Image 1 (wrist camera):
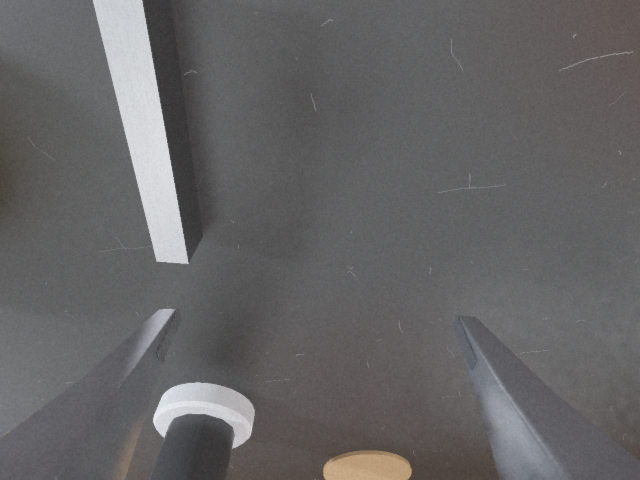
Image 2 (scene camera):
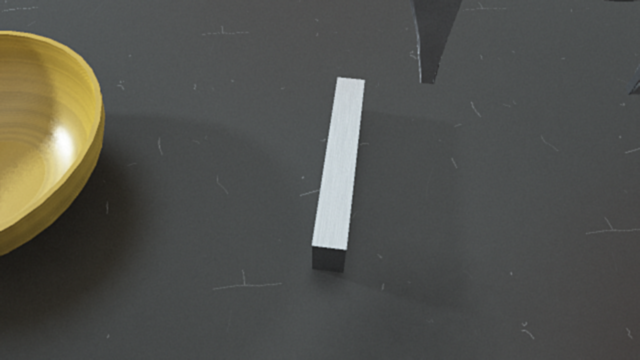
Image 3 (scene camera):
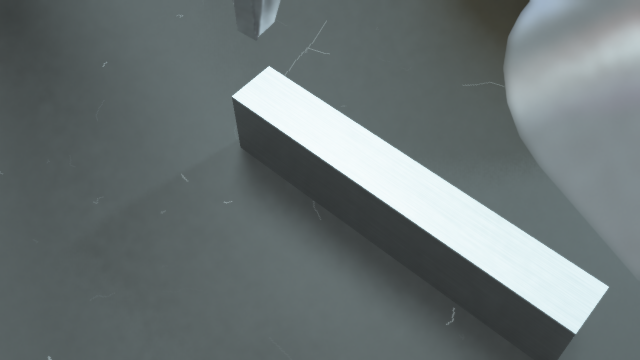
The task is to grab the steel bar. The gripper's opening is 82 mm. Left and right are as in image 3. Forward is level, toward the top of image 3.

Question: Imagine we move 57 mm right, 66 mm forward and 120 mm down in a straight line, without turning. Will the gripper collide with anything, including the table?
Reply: Yes.
